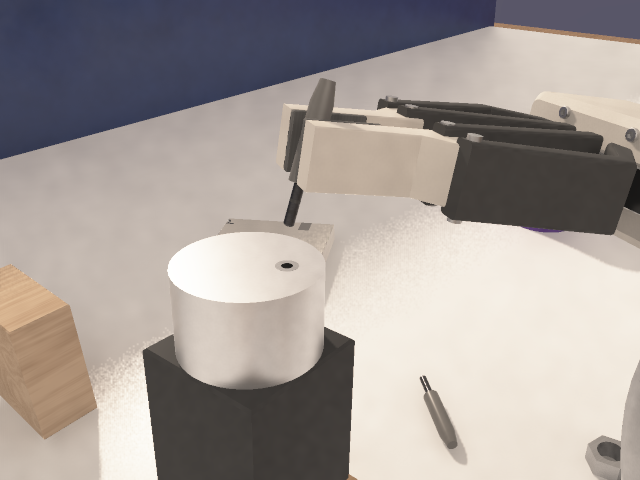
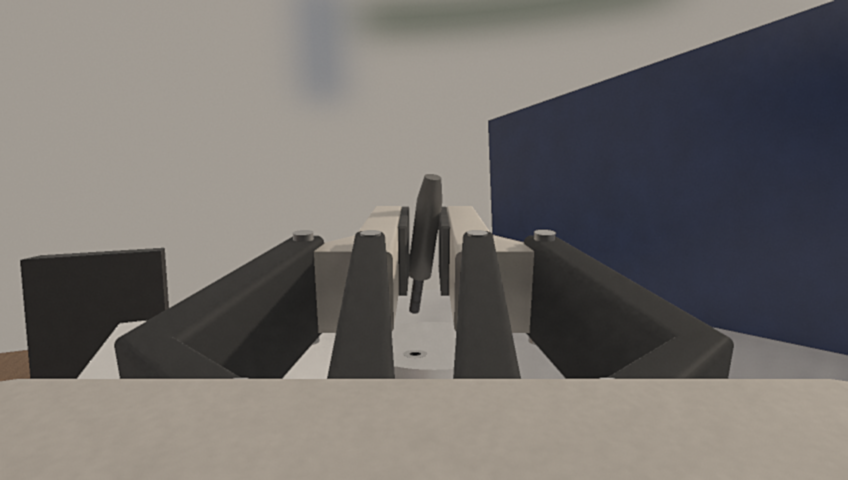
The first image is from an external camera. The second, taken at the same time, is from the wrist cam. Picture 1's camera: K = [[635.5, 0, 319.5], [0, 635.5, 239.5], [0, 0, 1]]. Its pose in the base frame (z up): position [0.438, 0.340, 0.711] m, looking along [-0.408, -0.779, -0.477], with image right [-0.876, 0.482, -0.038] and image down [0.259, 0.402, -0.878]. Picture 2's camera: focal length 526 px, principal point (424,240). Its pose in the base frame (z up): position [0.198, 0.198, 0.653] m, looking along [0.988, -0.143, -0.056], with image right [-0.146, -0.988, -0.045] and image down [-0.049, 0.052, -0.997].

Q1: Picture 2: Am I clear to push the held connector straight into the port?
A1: No. Swing the held connector's back end 6.8° left and 18.8° farther from the camera, pivoting on its tip. Then slide it straight in.
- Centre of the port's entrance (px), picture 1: (287,265)
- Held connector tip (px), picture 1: (288,225)
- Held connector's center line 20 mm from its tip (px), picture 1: (305,163)
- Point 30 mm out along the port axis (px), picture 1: (286,177)
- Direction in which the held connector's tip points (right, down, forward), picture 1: [-0.27, 0.95, 0.18]
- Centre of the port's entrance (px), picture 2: (415,354)
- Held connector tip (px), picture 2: (414,311)
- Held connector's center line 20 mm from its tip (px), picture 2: (421,257)
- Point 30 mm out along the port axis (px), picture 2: (415,263)
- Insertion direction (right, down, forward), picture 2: [0.00, 0.99, 0.13]
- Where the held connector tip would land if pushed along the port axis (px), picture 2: (414,354)
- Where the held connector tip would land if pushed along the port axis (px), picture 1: (288,266)
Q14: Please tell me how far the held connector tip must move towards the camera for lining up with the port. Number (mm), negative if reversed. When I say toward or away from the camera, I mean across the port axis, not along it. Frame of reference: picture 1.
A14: -0.2
